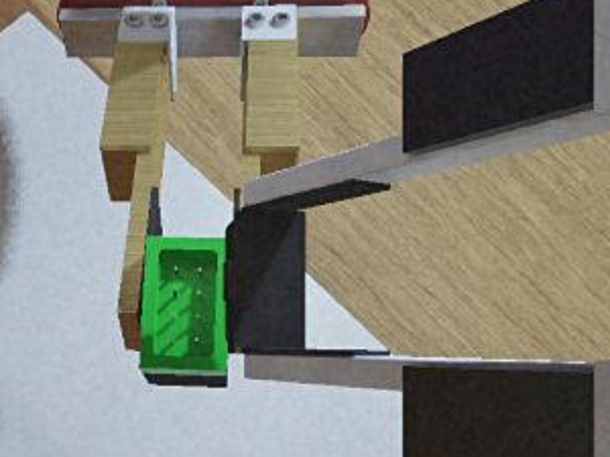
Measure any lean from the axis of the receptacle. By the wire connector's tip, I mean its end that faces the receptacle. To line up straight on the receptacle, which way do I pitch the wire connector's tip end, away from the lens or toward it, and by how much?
Toward the lens, 13°
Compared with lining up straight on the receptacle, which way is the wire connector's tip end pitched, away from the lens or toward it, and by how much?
Away from the lens, 13°
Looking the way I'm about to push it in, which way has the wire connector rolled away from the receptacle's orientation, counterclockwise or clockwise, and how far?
Counterclockwise, 3°.
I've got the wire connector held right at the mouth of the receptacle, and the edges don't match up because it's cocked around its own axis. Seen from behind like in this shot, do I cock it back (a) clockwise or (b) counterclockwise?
a
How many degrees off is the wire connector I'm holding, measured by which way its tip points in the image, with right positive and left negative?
-8°
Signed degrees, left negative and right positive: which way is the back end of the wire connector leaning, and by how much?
+8°
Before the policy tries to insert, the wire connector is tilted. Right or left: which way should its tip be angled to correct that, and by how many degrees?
Right, 8 degrees
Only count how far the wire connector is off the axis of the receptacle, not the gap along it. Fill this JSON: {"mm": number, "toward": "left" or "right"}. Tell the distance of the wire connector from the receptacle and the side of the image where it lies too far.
{"mm": 16.9, "toward": "right"}
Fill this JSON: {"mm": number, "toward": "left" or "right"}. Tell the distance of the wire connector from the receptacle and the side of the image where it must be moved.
{"mm": 16.9, "toward": "left"}
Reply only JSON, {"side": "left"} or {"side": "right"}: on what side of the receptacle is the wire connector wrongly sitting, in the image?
{"side": "right"}
